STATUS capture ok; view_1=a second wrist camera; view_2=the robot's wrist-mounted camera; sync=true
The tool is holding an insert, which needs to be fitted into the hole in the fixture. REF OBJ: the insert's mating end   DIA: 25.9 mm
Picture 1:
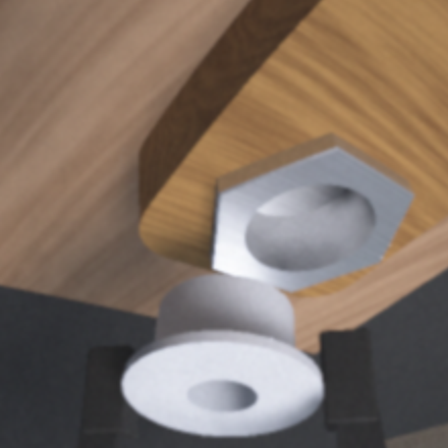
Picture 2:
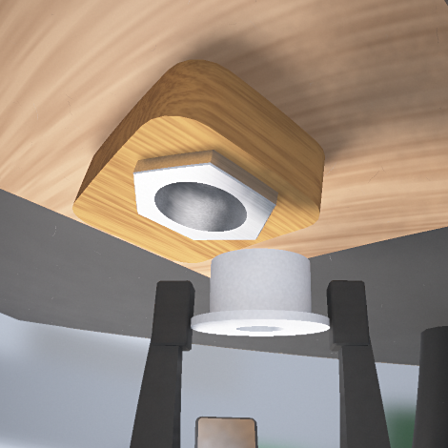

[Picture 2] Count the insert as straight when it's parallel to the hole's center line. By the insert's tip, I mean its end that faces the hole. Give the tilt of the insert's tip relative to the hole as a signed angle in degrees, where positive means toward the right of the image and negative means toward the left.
-9.2°
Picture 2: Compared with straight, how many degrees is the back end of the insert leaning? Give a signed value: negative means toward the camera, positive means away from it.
+5.0°
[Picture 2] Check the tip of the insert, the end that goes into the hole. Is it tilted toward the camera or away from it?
Toward the camera
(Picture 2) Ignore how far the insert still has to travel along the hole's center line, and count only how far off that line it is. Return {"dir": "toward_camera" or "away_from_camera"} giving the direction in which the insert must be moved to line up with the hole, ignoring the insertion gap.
{"dir": "away_from_camera"}
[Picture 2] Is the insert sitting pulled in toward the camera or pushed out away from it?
Pulled in toward the camera, 5.0 mm.
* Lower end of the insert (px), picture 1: [226, 318]
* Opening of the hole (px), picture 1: [311, 232]
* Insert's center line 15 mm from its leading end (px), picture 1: [222, 387]
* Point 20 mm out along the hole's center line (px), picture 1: [333, 314]
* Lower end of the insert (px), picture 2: [260, 264]
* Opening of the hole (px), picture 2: [200, 209]
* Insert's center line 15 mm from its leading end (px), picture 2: [260, 321]
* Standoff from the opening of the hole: 15.5 mm
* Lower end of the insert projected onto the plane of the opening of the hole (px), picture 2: [268, 214]
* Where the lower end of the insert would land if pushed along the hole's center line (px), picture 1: [216, 254]
